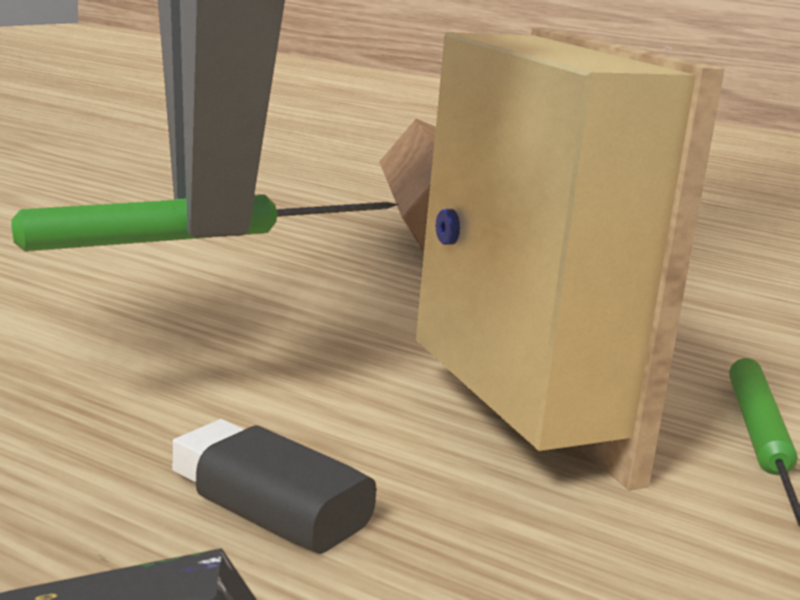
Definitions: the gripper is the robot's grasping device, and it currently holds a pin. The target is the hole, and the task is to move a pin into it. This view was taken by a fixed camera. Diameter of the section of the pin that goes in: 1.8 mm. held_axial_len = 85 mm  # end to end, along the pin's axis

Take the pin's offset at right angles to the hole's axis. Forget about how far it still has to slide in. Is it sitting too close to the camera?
No
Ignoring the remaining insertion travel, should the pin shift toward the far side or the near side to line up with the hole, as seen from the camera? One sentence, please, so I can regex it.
It should shift toward the near side.
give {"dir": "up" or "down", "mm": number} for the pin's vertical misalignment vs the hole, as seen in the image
{"dir": "up", "mm": 6}
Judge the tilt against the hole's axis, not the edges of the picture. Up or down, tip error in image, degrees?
Up 2.0°
